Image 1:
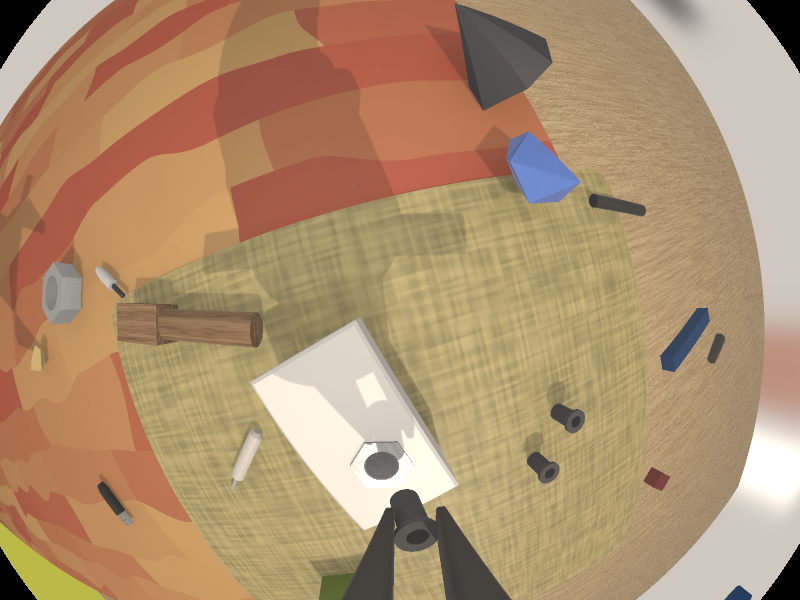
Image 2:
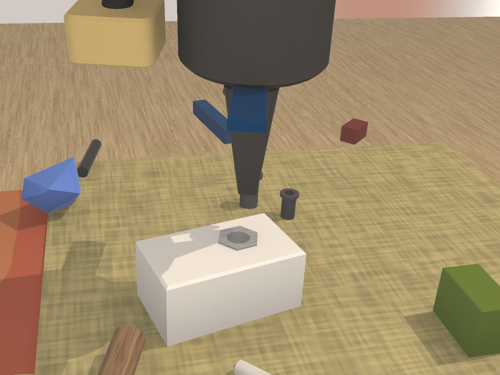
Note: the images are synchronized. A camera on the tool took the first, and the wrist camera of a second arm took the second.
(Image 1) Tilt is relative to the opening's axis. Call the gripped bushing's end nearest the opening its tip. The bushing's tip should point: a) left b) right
b
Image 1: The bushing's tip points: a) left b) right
a
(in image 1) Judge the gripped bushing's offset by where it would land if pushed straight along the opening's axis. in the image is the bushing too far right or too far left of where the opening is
too far right
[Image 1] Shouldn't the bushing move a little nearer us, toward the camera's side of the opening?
Yes
